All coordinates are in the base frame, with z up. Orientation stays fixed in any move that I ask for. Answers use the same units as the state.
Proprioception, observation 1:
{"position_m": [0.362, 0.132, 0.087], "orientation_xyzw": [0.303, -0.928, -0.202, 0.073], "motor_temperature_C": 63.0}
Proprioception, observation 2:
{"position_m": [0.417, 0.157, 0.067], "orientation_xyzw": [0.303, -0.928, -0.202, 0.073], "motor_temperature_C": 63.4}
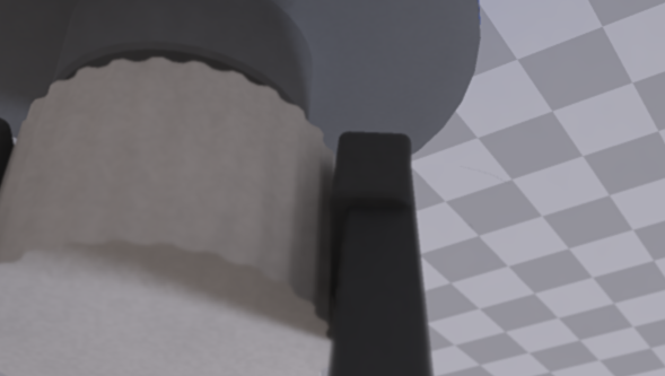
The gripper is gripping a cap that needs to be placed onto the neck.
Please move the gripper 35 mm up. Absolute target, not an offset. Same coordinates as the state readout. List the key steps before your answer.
Now at [0.417, 0.157, 0.067]
Move by [0.000, 0.000, 0.035]
x: 0.417 + 0.000 = 0.417
y: 0.157 + 0.000 = 0.157
z: 0.067 + 0.035 = 0.102
Answer: [0.417, 0.157, 0.102]
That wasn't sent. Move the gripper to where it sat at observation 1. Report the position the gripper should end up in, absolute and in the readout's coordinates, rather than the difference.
[0.362, 0.132, 0.087]
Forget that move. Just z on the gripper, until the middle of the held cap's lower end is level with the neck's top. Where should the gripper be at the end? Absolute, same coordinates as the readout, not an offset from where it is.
[0.417, 0.157, 0.060]
